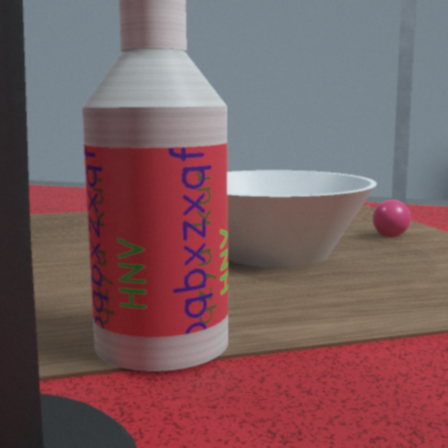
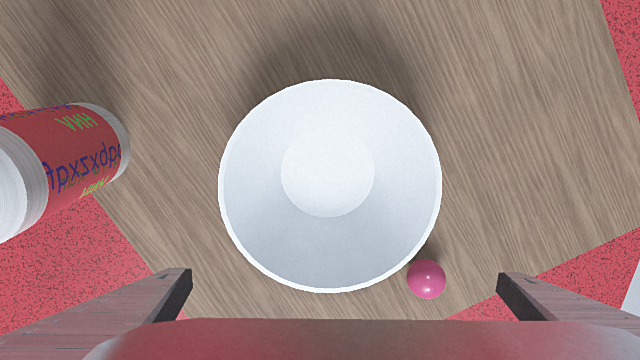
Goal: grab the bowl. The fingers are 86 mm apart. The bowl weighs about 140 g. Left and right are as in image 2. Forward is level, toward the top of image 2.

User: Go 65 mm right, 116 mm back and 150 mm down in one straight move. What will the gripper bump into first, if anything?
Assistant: Nothing
